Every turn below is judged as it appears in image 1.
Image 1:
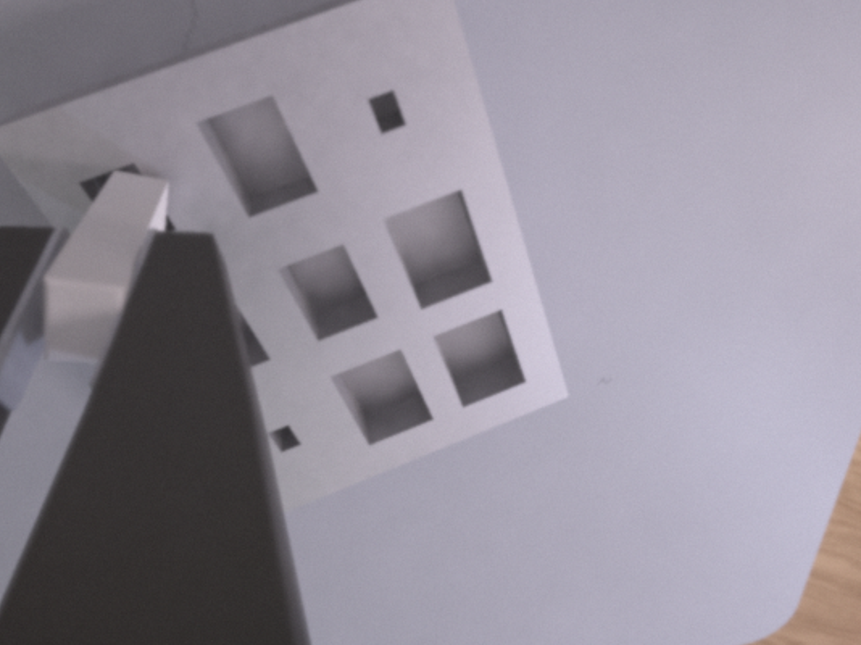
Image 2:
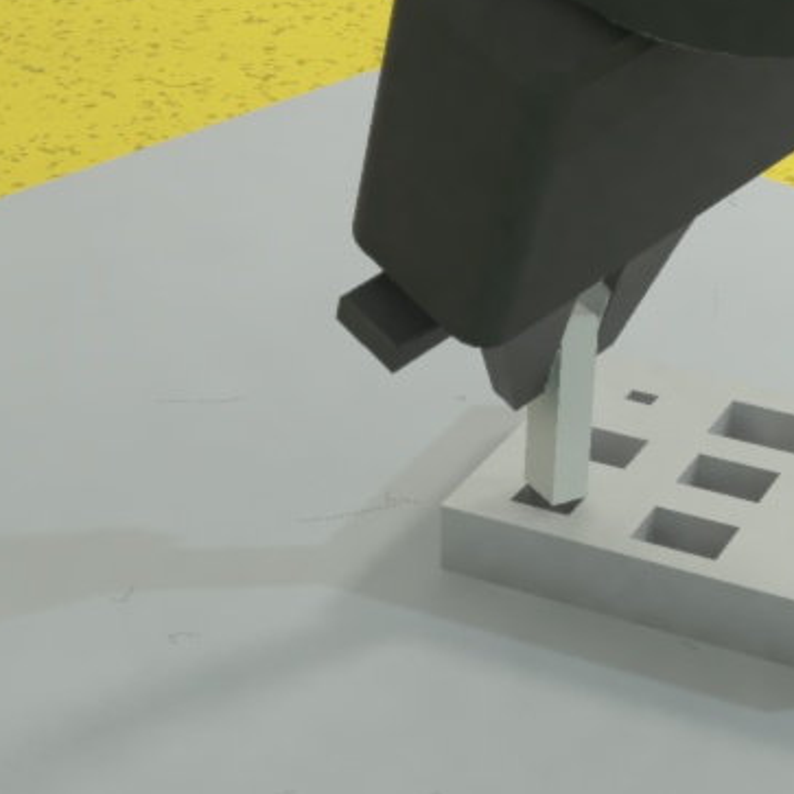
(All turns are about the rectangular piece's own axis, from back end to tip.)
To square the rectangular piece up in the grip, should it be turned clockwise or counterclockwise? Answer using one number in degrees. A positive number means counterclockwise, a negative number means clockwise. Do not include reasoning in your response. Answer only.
+14
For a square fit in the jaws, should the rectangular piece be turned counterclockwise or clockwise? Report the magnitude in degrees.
14° counterclockwise
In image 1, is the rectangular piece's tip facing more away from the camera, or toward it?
Away
